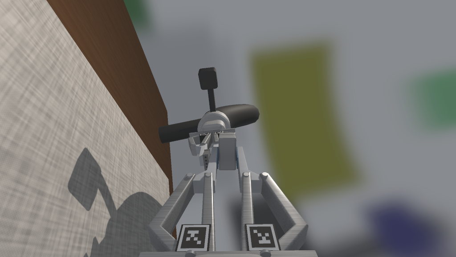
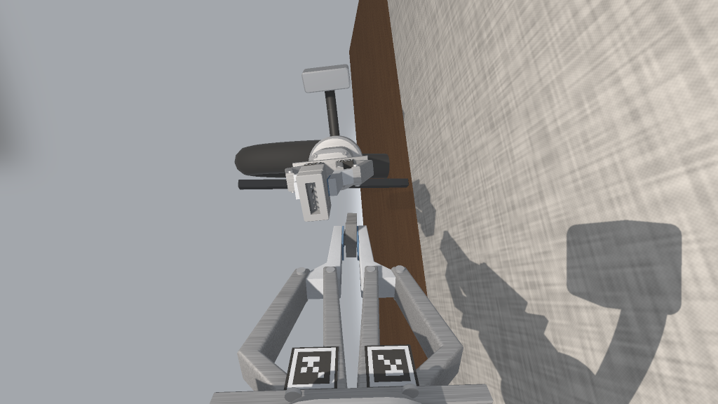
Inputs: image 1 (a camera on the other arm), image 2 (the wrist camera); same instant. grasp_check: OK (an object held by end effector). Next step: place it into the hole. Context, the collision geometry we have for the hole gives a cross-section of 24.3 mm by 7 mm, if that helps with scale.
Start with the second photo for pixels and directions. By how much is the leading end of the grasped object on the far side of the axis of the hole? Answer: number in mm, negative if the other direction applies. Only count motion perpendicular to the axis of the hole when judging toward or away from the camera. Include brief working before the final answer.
The second photo: leading end at (352, 227), hole at (312, 198)
The first photo: leading end at (206, 163), hole at (227, 147)
Let g be the gap along the axis, d the offset away from the second photo's camera, and s the offset to the right in the second photo
s ≈ 30.8 mm
In the second photo it looks 11.1 mm out along the axis: 0.43 g + 0.89 d - 0.15 s = 11.1
In the first photo it looks -19.4 mm out along the axis: 0.31 g - 0.91 d - 0.26 s = -19.4
Solving: g = 6.2 mm, d = 14.6 mm
Answer: 14.6
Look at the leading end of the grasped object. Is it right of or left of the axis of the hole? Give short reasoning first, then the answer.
Leading end at (352, 227), hole at (312, 198)
Gap along the axis ≈ 6.5 mm
Pushed straight in, it lands at (352, 223)
Its miss has a component of 42.9 px right
Scale that way ≈ 1.4 px/mm
Offset = 42.9 / 1.4 = 30.6 mm
Answer: right
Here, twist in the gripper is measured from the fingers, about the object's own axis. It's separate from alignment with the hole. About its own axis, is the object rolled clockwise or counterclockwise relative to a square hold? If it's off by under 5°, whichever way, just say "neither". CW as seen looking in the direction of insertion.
neither
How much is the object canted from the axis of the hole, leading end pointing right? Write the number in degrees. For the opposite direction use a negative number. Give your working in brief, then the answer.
Leading end at (352, 227)
10 mm back along its center line: (351, 235)
If it were straight, that would be at (352, 235)
The difference has a component of 0.5 px left
At about 1.46 px/mm, that's 0.5 / 1.46 = 0.3 mm
Its rear end leans asin(0.3 / 10) = 2° that way, so its leading end points right
Answer: 2
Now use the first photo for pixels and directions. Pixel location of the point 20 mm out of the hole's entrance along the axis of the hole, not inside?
(227, 142)
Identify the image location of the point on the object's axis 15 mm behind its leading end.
(208, 159)
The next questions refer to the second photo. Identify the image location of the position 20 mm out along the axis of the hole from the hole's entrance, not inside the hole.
(308, 211)
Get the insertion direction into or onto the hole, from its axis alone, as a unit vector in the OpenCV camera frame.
[-0.01, -0.42, 0.91]
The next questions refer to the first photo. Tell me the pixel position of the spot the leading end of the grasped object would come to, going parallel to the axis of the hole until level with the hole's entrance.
(205, 165)
